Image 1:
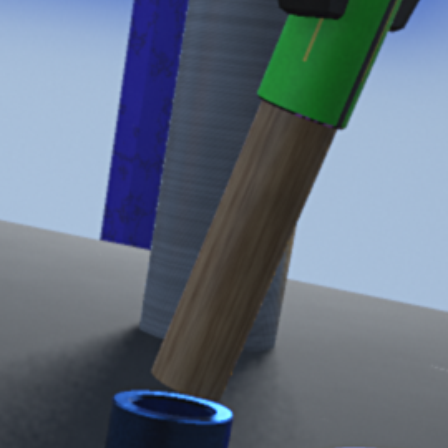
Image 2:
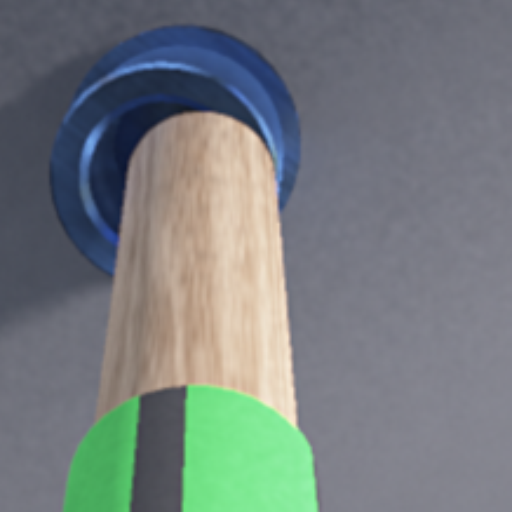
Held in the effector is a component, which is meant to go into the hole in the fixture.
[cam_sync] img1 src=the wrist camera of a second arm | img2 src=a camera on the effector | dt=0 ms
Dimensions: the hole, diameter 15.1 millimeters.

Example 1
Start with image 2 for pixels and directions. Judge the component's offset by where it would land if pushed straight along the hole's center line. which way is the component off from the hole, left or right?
right
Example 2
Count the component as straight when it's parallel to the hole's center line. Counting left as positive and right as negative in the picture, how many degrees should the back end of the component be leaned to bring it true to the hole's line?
3.0°
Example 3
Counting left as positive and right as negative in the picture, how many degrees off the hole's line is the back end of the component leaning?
-3.0°
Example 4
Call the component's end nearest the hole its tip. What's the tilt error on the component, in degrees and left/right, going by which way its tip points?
3.0° left
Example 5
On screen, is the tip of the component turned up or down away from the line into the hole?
up
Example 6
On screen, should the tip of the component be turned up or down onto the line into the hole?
down
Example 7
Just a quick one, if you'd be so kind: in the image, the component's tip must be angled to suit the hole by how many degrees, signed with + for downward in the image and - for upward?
+13.6°
